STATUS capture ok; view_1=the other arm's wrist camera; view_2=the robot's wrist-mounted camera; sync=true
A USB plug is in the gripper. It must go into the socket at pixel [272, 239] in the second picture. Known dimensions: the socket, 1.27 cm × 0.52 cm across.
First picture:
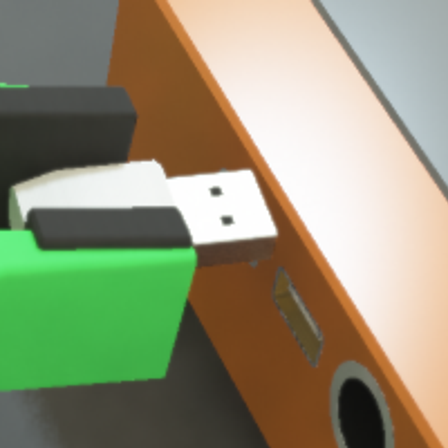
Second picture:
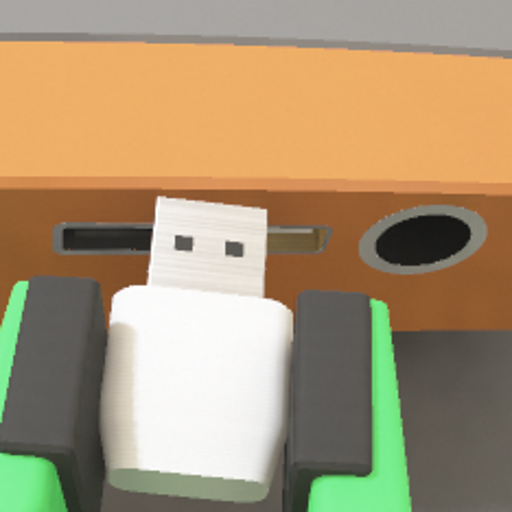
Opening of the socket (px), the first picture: [297, 316]
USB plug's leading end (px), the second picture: [210, 212]
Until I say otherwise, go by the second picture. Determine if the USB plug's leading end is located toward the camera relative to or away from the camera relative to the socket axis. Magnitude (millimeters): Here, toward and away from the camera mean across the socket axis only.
12.2 mm toward
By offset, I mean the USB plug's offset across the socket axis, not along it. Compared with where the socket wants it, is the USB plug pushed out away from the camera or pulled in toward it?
Pulled in
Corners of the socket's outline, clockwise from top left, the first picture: [281, 268], [322, 338], [314, 365], [273, 296]
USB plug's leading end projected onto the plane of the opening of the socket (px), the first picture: [285, 209]
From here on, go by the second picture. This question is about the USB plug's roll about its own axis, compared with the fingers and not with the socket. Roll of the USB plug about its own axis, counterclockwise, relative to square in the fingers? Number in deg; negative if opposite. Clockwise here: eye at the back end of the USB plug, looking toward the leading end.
-7
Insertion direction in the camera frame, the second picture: [-0.07, -0.87, 0.48]
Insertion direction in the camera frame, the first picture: [0.95, -0.23, 0.23]
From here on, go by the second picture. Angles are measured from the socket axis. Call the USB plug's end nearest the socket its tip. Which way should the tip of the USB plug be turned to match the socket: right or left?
Left
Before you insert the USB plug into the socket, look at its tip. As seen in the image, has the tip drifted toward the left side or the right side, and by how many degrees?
The right side, 8 degrees
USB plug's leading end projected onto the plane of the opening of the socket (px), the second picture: [208, 187]
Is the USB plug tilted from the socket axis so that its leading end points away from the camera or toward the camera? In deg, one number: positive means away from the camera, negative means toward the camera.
1
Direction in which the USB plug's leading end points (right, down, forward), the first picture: [0.98, -0.13, 0.15]
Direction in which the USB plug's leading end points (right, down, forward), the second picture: [0.07, -0.87, 0.48]
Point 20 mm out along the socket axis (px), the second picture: [289, 392]
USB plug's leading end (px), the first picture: [262, 214]
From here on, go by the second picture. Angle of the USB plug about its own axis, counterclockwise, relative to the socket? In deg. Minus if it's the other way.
1
